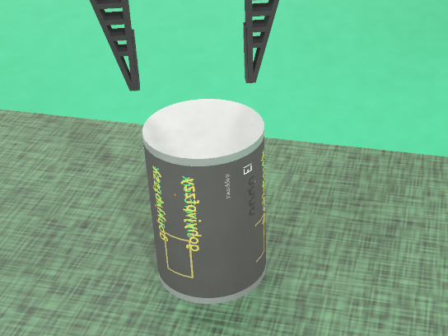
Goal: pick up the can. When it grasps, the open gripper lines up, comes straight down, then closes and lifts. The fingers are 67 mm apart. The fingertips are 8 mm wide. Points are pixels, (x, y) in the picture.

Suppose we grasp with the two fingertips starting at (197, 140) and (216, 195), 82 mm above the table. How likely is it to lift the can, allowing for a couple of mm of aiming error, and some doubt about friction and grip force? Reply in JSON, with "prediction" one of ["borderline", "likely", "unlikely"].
{"prediction": "unlikely"}
